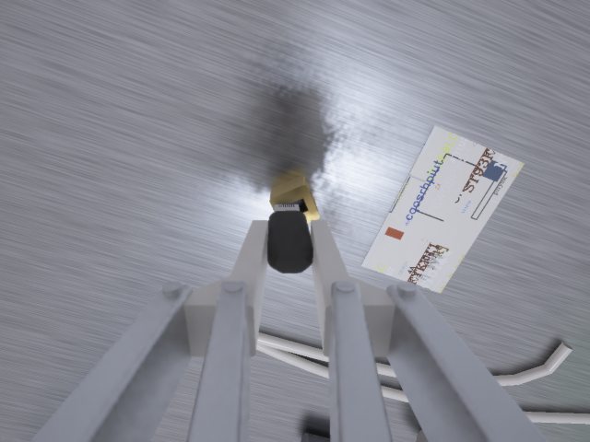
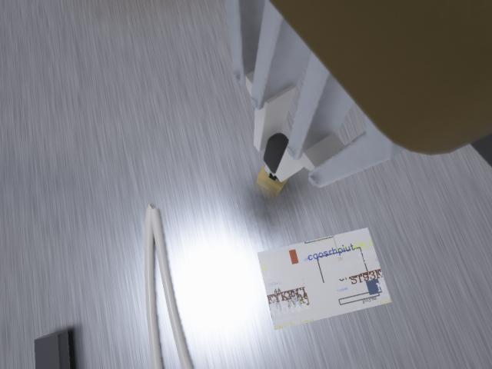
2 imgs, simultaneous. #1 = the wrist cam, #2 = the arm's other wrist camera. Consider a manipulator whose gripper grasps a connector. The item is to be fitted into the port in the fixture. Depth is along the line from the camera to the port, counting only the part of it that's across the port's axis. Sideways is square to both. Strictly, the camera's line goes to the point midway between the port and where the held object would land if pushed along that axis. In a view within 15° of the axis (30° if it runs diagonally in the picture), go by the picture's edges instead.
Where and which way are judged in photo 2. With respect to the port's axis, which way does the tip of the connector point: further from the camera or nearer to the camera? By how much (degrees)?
further, 2°
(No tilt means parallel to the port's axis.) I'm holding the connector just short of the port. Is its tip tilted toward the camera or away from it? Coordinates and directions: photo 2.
Away from the camera.
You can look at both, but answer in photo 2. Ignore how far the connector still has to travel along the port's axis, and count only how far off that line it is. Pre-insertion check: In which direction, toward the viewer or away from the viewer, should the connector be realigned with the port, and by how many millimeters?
Toward the viewer, 2 mm
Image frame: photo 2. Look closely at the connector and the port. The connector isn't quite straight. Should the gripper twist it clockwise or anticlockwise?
anticlockwise
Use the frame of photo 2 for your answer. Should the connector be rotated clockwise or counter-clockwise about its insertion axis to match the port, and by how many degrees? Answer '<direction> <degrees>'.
counter-clockwise 24
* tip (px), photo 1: [286, 210]
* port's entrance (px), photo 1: [294, 209]
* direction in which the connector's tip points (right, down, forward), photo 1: [-0.04, -0.39, 0.92]
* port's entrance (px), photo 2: [275, 172]
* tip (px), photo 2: [272, 167]
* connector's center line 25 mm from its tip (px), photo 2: [276, 157]
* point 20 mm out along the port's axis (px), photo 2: [279, 164]
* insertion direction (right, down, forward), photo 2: [0.00, 0.23, 0.97]
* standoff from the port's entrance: 2 mm
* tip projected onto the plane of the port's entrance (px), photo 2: [272, 168]
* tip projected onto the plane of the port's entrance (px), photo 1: [286, 209]
